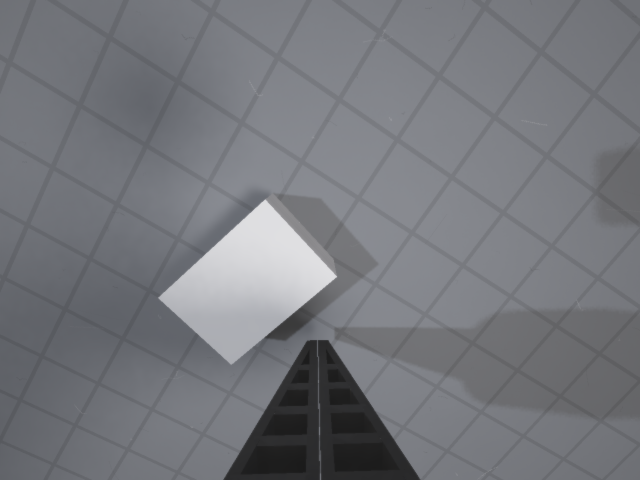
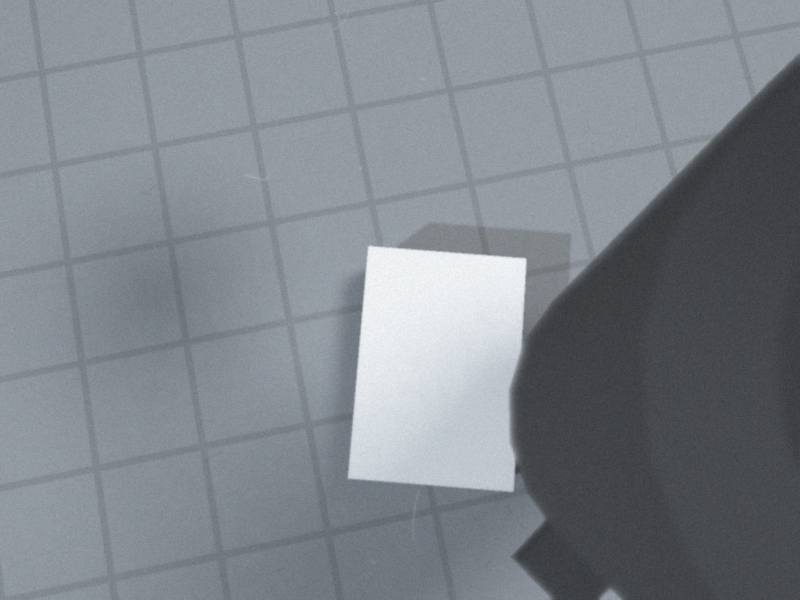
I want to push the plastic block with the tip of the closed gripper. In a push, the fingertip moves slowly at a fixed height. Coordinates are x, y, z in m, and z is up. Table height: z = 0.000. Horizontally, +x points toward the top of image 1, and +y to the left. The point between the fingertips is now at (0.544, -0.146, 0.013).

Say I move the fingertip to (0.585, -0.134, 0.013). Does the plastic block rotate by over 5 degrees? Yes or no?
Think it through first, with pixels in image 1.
The push goes from (317, 346) to (284, 246).
In image 1, it goes mostly up.
The center of mass is at (252, 276).
The push's line passes right of the center of mass.
Pushing up, right of the center of mass, turns it counterclockwise.
Answer: Yes

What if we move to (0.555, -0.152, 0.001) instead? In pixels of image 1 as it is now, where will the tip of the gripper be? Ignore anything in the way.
(330, 307)
